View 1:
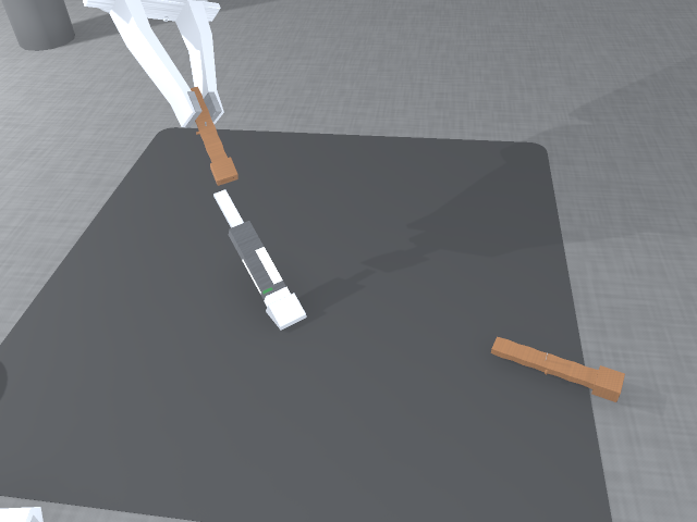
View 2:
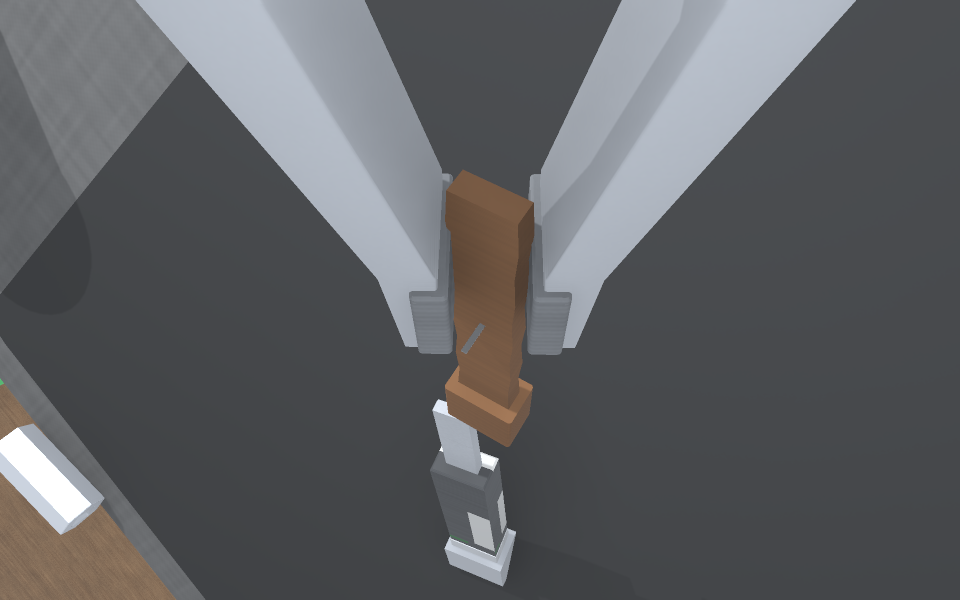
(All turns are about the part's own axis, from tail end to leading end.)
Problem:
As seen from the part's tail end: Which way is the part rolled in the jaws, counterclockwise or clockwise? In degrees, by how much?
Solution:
30° clockwise

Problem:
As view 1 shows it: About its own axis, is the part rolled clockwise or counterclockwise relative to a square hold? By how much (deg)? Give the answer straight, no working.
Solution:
30° counterclockwise

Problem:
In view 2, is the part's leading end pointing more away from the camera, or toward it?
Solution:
Away

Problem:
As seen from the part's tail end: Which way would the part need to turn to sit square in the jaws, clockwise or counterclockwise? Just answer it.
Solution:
Counterclockwise

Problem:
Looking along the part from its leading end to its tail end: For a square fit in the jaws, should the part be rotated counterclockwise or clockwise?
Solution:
Clockwise

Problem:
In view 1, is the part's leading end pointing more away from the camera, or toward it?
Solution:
Toward
